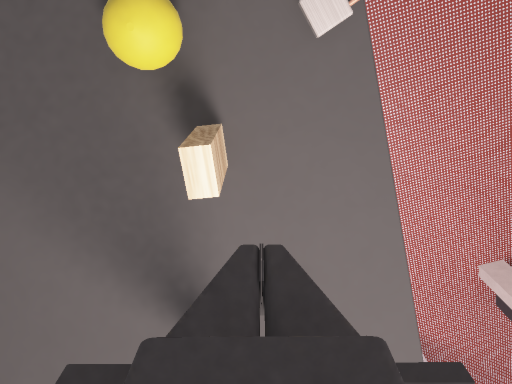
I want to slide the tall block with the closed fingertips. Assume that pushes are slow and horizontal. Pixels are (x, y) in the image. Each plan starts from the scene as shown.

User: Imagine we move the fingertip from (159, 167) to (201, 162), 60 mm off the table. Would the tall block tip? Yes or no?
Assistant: Yes

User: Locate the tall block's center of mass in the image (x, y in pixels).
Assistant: (206, 157)

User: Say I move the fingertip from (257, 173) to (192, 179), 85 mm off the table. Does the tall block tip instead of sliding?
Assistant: Yes.
